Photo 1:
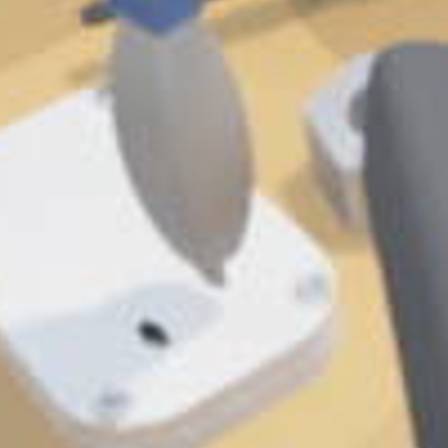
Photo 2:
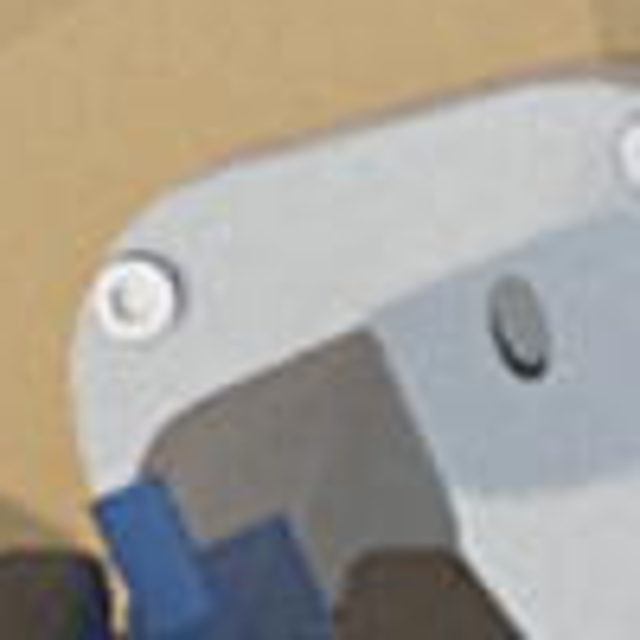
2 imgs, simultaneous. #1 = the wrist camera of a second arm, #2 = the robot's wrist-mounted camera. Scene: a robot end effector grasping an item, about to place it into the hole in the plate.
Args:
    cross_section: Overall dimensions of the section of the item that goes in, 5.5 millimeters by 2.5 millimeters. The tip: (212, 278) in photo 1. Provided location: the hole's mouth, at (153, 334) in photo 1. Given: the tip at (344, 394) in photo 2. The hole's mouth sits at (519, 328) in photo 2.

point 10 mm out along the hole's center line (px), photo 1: (140, 282)
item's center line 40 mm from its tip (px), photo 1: (162, 39)
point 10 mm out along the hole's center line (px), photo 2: (513, 369)
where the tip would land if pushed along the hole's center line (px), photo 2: (349, 378)
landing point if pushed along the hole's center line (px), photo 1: (216, 297)

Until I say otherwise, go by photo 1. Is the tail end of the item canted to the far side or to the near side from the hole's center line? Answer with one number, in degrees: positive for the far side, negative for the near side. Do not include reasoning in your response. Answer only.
0

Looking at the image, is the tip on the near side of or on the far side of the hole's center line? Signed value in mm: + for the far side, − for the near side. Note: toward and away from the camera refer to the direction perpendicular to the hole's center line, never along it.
4.1

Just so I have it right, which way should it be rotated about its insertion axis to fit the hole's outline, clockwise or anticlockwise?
Clockwise

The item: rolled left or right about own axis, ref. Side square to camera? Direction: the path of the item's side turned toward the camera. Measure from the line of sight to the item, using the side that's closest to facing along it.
right

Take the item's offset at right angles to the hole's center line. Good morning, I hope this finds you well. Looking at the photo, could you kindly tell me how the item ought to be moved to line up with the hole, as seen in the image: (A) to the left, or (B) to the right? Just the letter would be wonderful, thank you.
A
